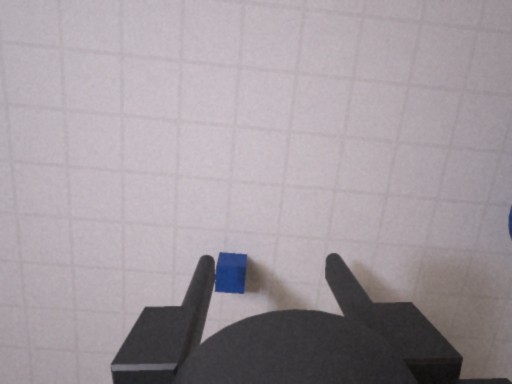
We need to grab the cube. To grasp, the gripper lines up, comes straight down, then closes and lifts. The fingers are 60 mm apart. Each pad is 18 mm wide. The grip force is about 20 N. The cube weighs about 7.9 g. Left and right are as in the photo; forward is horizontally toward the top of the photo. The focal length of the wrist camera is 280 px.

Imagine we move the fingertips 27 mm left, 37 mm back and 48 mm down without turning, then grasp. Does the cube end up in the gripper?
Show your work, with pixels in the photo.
Open fingertips: (187, 282) and (268, 281)
Their height above the table: 8 mm
Way in: clear.
The fingers overlap it by 12 mm from their tips.
Width at the pads: 20 mm
Once gripped, the pads press on it head-on.
Weight: about 7.9 g
Center of mass: (231, 272), 7 mm horizontally from the middle of where it's gripped
The pads can hold that.
Answer: Yes.

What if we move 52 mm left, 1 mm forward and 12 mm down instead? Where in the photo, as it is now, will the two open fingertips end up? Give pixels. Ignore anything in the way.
(128, 258) and (231, 257)

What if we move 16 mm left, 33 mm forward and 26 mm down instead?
(192, 198) and (290, 197)

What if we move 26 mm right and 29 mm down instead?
(261, 246) and (353, 245)

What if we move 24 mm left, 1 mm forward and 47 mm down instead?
(190, 235) and (274, 234)
